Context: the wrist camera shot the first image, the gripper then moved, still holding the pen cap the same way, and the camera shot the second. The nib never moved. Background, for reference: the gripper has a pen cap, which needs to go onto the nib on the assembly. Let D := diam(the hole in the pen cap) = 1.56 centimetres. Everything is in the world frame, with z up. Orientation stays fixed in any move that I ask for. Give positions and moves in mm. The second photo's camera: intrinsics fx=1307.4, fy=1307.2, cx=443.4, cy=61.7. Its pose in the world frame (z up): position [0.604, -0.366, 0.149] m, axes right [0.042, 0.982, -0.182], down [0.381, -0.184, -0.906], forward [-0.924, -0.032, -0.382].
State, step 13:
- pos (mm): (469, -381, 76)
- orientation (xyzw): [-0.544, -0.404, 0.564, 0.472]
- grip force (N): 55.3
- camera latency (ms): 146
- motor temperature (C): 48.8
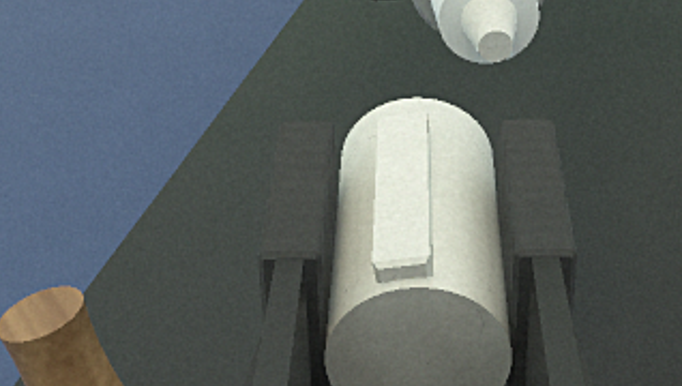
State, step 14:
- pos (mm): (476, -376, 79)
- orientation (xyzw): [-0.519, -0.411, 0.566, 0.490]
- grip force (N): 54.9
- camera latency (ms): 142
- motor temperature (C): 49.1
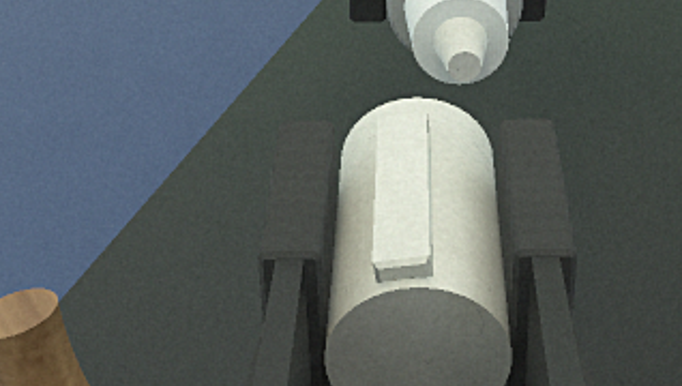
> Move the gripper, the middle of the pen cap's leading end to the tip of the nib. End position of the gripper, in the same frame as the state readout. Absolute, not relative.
(451, -369, 79)

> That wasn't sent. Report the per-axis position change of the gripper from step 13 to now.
(7, 5, 3)

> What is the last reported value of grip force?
54.9 N
